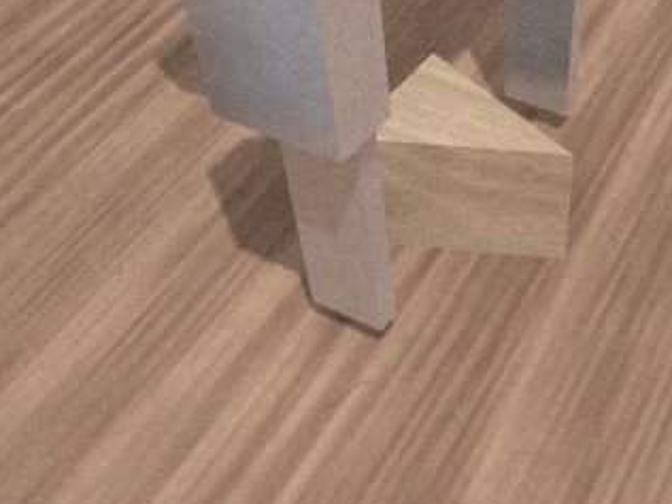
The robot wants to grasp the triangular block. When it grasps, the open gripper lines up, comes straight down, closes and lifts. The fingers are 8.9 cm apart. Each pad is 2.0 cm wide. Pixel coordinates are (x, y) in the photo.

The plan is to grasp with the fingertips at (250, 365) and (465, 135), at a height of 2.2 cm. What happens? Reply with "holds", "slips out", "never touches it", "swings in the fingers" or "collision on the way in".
collision on the way in
